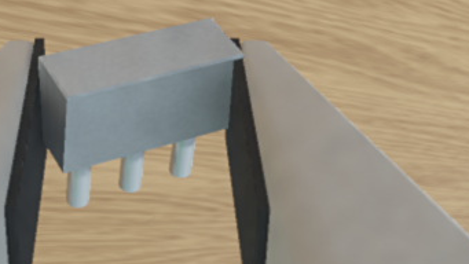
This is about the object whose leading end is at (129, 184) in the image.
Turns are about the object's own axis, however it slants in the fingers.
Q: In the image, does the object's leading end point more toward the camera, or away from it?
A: Away
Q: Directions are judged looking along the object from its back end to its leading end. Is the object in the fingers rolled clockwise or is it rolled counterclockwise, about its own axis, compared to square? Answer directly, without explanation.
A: Counterclockwise
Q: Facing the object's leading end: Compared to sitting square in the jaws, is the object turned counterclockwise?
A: No
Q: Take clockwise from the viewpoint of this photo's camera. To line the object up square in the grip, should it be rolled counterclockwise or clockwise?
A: Clockwise
